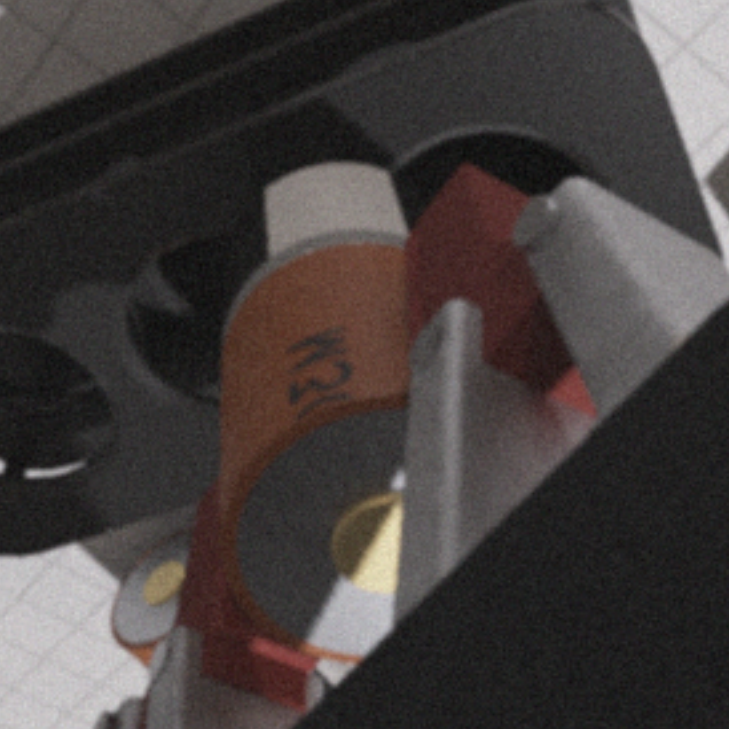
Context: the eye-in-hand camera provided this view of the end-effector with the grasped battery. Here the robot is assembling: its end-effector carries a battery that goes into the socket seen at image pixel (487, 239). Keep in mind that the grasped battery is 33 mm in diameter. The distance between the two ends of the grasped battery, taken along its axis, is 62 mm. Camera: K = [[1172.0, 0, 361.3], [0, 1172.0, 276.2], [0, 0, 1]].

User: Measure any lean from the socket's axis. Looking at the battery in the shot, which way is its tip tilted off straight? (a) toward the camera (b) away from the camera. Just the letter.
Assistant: b
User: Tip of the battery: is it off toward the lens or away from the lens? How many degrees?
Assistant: Away from the lens, 9.2°
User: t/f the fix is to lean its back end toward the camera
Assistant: false
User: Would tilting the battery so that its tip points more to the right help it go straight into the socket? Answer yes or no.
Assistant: yes
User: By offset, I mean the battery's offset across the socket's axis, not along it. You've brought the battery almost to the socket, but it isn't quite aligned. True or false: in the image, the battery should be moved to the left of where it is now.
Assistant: False
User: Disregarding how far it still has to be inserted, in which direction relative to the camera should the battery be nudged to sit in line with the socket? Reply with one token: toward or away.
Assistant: away
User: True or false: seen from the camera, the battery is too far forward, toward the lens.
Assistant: True
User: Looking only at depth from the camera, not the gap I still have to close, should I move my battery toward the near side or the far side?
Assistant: Toward the far side.
